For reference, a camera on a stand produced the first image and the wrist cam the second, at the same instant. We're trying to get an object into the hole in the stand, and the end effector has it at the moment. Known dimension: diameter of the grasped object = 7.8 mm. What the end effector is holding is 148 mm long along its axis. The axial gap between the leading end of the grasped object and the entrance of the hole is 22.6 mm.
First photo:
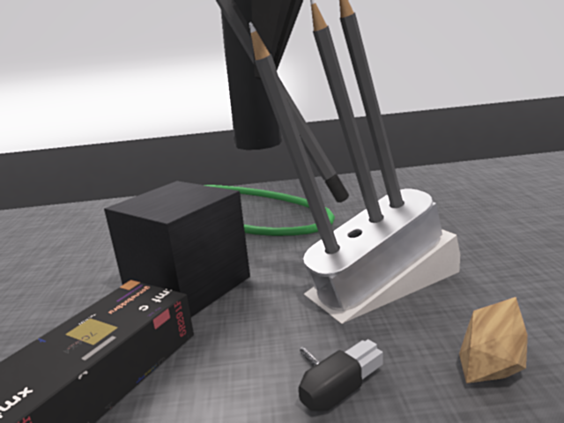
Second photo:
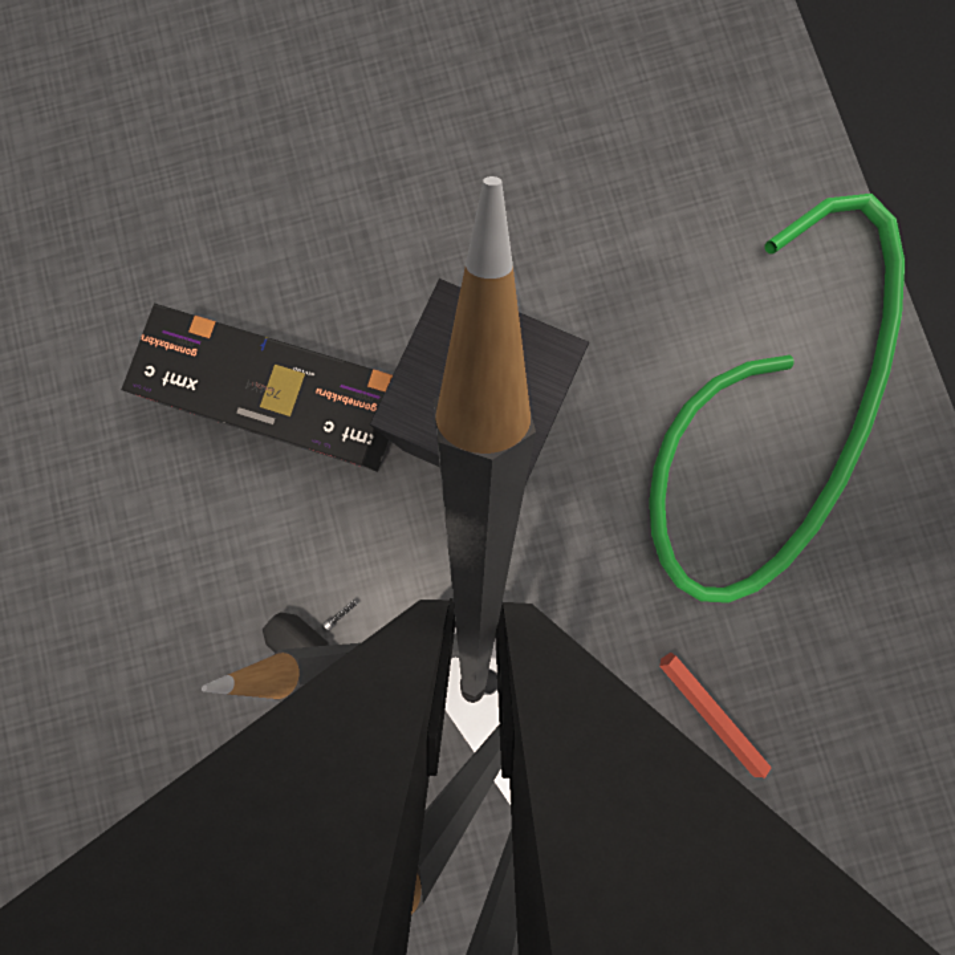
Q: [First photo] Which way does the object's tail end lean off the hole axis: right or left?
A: left

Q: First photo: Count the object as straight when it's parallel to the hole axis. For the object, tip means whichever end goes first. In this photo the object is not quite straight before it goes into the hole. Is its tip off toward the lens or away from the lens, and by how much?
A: Toward the lens, 16.2°

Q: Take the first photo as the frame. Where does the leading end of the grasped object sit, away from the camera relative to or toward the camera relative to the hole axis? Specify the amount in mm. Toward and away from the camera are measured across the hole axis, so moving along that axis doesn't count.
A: 0.0 mm

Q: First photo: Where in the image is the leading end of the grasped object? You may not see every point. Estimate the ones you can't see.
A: (343, 199)

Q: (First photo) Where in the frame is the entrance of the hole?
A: (354, 233)

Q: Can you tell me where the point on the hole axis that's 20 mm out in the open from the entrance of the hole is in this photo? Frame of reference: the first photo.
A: (345, 203)

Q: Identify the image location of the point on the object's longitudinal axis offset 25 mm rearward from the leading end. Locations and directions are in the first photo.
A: (320, 160)

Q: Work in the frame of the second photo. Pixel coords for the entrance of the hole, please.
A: (487, 681)

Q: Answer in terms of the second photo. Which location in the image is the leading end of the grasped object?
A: (472, 689)

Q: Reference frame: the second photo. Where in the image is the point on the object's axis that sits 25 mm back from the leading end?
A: (473, 676)

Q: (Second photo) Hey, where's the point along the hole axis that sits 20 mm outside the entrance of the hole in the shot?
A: (474, 688)

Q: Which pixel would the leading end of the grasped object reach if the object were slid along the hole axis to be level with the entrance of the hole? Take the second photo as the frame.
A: (487, 681)

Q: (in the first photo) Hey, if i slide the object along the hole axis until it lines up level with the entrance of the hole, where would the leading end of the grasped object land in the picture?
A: (354, 233)

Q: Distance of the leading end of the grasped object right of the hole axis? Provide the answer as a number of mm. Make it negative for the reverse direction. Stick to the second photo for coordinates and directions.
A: 0.0

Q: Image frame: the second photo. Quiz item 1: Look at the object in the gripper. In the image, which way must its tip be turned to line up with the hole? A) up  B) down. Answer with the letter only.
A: A
